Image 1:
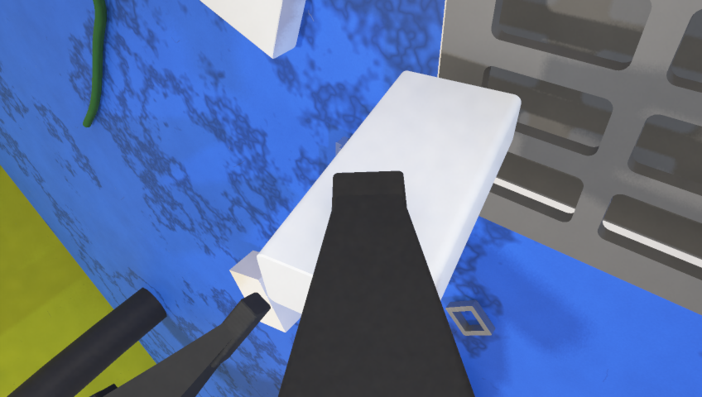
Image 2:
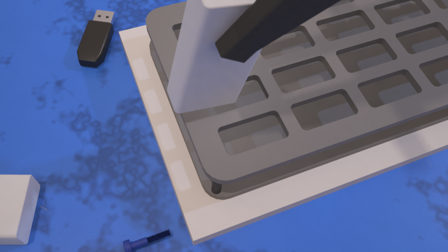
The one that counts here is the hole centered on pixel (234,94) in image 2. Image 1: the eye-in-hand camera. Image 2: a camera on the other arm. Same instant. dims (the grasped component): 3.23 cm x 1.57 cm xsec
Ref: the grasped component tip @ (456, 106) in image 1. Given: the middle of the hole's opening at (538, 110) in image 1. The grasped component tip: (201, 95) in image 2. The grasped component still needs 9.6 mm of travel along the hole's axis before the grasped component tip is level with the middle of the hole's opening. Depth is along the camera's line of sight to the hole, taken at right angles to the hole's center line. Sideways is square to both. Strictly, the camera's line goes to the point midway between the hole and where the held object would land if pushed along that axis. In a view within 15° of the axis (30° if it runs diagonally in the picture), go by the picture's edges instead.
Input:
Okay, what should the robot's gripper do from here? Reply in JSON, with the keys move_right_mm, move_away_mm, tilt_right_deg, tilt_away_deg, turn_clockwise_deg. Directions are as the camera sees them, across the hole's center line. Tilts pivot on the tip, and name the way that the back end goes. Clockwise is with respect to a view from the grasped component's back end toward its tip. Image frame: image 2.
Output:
{"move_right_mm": 16.6, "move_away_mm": 8.7, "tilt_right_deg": -11, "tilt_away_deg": -1, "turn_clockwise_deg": -1}

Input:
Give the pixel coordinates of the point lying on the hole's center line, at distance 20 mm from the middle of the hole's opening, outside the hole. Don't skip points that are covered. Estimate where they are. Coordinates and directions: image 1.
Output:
(506, 147)

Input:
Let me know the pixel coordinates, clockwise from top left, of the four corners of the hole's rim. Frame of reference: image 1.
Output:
(485, 63), (616, 101), (594, 158), (475, 117)

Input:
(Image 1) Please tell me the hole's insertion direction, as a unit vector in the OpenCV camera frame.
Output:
[0.61, -0.54, 0.58]

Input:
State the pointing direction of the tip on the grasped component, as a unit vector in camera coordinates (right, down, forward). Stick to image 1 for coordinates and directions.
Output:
[0.46, -0.65, 0.61]

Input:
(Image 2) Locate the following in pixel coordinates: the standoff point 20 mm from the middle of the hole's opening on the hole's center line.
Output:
(238, 70)

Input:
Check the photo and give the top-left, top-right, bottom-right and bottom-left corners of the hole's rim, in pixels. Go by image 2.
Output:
(199, 90), (257, 73), (270, 98), (210, 116)

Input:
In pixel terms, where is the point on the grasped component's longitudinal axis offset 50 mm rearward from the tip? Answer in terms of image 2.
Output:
(227, 24)

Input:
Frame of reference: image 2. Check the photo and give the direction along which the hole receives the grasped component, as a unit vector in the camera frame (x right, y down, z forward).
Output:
[-0.06, 0.50, 0.87]

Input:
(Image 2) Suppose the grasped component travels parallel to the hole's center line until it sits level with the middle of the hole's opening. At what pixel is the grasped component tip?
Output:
(201, 105)

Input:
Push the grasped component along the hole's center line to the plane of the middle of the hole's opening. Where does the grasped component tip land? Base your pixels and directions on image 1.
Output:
(473, 91)
